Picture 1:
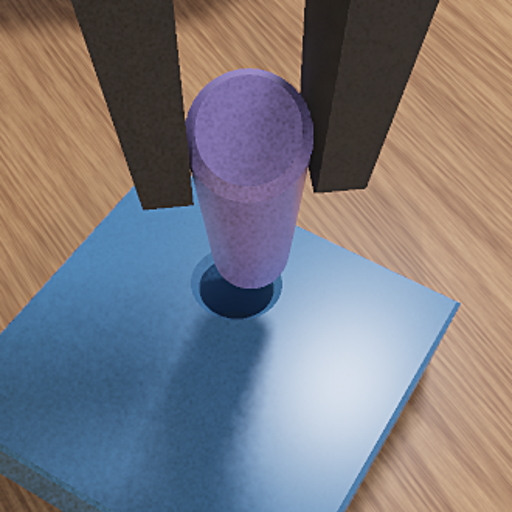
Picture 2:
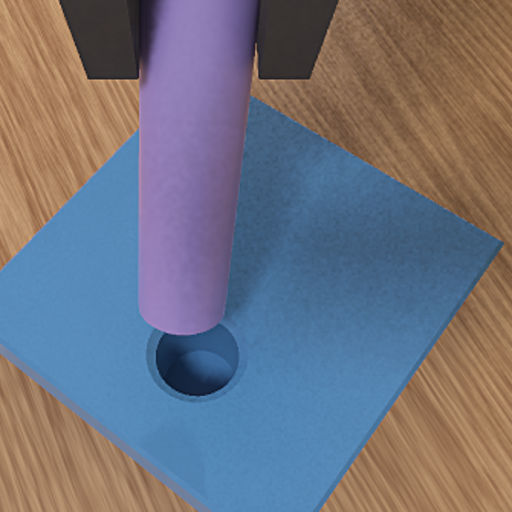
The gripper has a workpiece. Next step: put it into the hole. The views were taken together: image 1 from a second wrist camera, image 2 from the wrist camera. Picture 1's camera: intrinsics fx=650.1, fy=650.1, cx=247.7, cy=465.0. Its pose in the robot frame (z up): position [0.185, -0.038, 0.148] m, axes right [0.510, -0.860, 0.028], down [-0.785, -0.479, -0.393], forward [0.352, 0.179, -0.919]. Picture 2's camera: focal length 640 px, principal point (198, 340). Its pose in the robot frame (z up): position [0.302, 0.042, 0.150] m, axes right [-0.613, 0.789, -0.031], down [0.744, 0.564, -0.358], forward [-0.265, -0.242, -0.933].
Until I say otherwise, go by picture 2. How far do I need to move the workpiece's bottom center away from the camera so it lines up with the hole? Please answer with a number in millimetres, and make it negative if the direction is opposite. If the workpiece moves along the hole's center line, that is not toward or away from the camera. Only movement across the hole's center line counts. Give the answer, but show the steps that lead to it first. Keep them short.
Picture 2: bottom at (181, 312), hole at (197, 352)
Picture 1: bottom at (250, 251), hole at (236, 282)
Let g be the gap along the axis, d the offset away from picture 2's camera, and s the offset to the right in picture 2
s ≈ -2.1 mm
In picture 2 it looks 7.9 mm out along the axis: 0.34 g + 0.94 d + 0.02 s = 7.9
In picture 1 it looks 6.4 mm out along the axis: 0.63 g - 0.75 d - 0.19 s = 6.4
Solving: g = 13.7 mm, d = 3.5 mm
So: -3.5
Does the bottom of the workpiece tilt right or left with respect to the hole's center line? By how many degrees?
left, 8°
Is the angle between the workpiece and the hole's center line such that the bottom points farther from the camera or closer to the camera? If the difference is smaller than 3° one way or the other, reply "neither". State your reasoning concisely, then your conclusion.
Bottom at (181, 312)
50 mm back along its center line: (198, 28)
If it were straight, that would be at (157, 138)
The difference has a component of 137.5 px farther from the camera
At about 6.27 px/mm, that's 137.5 / 6.27 = 21.9 mm
Its rear end leans asin(21.9 / 50) = 26° that way, so its bottom points closer to the camera
So: closer
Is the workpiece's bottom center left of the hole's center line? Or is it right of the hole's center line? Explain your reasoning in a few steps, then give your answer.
Bottom at (181, 312), hole at (197, 352)
Gap along the axis ≈ 13.8 mm
Pushed straight in, it lands at (185, 338)
Its miss has a component of 10.0 px left
Scale that way ≈ 4.83 px/mm
Offset = 10.0 / 4.83 = 2.1 mm
So: left
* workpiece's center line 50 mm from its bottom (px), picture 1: (249, 155)
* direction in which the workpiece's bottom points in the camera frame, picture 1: [0.01, -0.07, 1.00]
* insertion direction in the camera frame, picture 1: [-0.03, 0.39, 0.92]
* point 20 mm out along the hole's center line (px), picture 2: (193, 314)
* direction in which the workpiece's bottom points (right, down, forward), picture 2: [-0.06, 0.74, 0.67]
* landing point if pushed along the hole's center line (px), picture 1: (248, 293)
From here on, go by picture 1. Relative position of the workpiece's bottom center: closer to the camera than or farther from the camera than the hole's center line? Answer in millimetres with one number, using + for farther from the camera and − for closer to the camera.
-2.8
